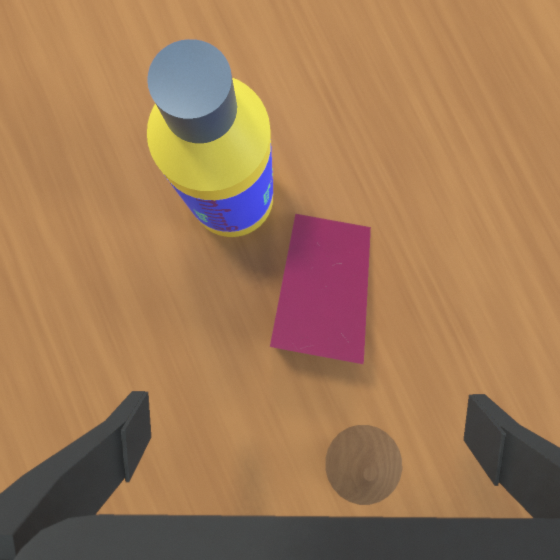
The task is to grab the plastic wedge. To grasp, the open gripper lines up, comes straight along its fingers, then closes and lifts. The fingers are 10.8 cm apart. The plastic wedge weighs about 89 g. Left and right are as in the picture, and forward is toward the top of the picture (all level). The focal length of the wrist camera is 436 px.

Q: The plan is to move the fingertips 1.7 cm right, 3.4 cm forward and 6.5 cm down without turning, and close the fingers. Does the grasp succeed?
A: No.

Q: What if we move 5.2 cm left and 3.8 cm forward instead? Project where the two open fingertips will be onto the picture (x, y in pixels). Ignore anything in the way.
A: (6, 304) and (313, 307)

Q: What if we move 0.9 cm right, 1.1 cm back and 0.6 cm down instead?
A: (179, 443) and (485, 446)

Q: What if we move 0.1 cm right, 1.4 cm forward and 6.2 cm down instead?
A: (190, 360) and (411, 362)

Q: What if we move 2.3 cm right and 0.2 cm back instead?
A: (216, 421) and (532, 423)

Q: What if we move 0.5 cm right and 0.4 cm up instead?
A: (160, 415) and (484, 418)

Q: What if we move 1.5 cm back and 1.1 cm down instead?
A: (158, 450) and (454, 452)

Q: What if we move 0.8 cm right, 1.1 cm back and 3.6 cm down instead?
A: (193, 424) and (449, 427)
